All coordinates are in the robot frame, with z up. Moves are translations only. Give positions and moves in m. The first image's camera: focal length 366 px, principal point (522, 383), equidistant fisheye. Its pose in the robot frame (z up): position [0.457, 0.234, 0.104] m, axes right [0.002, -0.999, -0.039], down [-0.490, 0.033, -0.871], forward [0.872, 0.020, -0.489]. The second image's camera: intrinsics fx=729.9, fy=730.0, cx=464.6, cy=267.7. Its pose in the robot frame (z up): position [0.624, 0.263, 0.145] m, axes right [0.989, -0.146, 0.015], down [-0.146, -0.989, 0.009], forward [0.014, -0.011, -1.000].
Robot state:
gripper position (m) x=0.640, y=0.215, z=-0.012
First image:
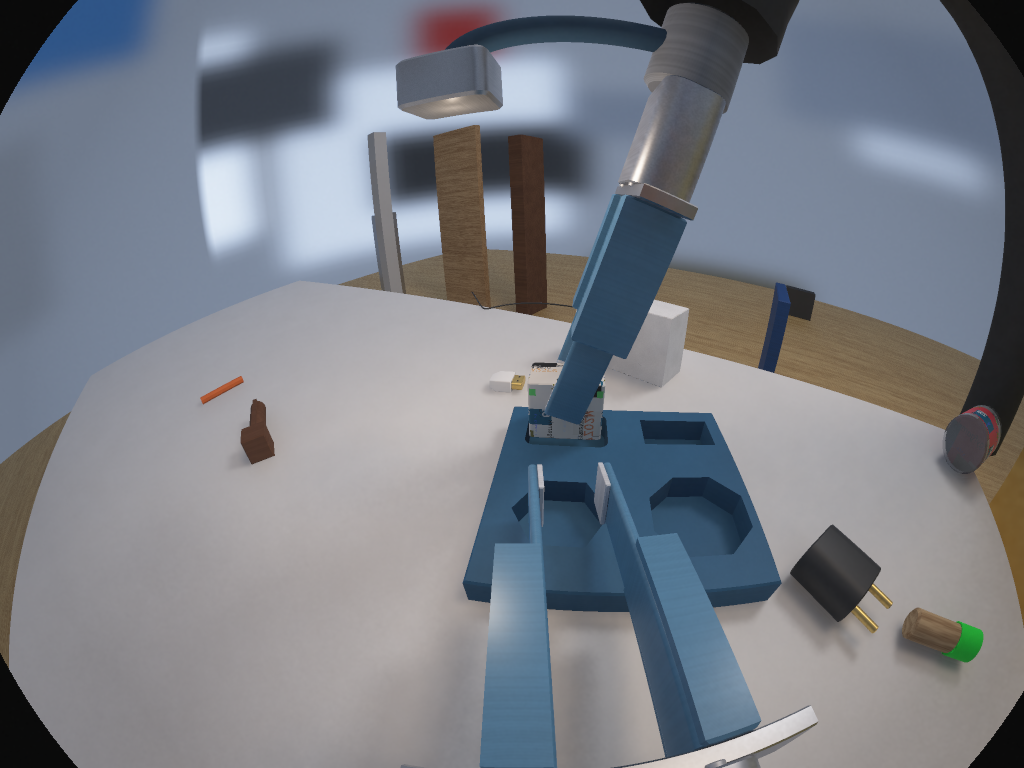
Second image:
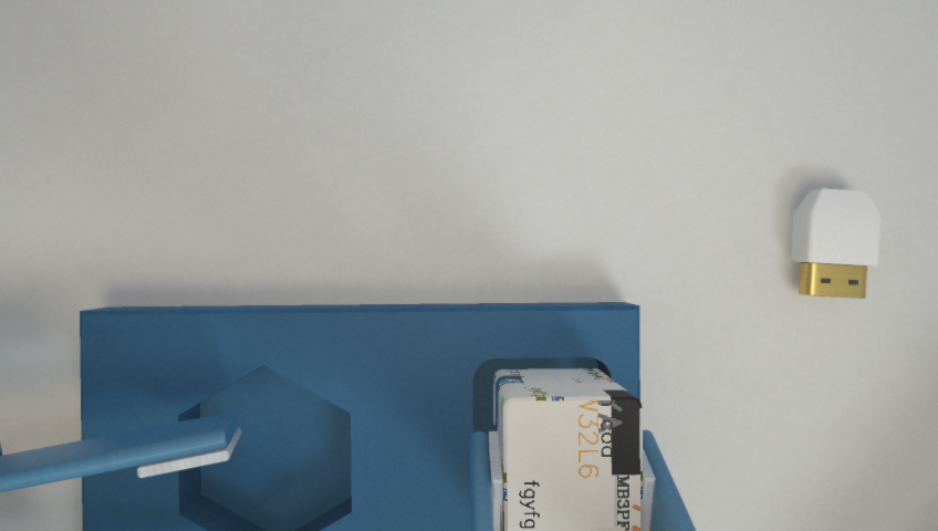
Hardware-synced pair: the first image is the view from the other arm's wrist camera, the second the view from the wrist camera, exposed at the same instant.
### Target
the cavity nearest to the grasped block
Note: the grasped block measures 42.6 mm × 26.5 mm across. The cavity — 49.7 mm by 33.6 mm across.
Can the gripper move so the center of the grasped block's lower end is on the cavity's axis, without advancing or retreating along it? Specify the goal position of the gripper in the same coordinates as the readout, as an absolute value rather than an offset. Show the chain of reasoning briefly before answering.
Now at x=0.640, y=0.215, z=-0.012
Move by x=-0.001, y=-0.001, z=0.000
x: 0.640 - 0.001 = 0.639
y: 0.215 - 0.001 = 0.214
z: -0.012 + 0.000 = -0.012
Answer: x=0.639, y=0.214, z=-0.012
